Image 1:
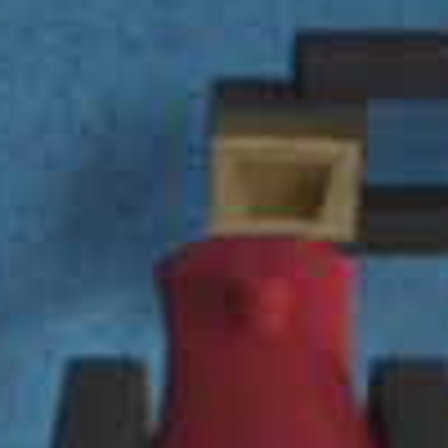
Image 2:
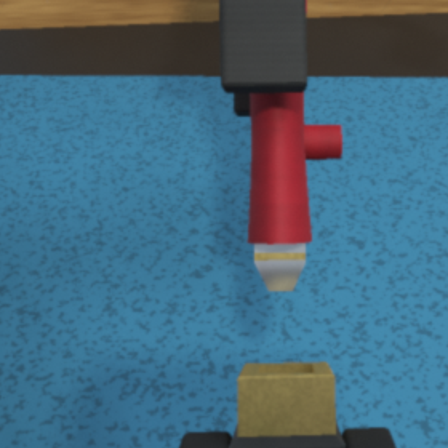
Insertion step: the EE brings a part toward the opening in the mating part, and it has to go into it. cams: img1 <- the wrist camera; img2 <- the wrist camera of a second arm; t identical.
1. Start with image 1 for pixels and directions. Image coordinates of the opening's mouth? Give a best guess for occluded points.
(283,191)
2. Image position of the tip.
(252,240)
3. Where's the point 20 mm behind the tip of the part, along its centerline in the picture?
(255,319)
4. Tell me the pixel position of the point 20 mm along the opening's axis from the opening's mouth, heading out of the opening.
(278,257)
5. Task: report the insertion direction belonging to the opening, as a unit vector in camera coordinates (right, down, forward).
[0.08, -0.54, 0.84]
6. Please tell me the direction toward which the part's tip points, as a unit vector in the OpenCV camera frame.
[0.00, -0.55, 0.84]
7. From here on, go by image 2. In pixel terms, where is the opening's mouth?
(286,368)
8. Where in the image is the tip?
(280,289)
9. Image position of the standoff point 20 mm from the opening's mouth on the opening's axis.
(284,257)
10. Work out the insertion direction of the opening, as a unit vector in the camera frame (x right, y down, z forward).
[0.02, 1.00, -0.08]
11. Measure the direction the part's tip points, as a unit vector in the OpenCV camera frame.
[0.02, 1.00, -0.01]
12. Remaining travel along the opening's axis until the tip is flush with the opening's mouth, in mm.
14.2 mm
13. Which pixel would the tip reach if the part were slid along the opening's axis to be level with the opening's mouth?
(281,366)
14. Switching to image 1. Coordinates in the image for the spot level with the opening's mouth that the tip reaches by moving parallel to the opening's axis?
(257,194)
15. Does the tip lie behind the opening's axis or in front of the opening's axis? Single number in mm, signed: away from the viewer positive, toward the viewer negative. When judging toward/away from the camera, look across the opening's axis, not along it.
1.0
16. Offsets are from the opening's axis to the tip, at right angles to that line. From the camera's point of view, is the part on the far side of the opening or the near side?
The far side
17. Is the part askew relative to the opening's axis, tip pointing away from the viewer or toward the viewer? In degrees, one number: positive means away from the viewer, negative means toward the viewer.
0
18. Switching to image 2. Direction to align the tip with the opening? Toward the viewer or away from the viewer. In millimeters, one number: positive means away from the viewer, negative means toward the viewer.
-3.9
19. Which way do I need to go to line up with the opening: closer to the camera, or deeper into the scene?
Closer to the camera.
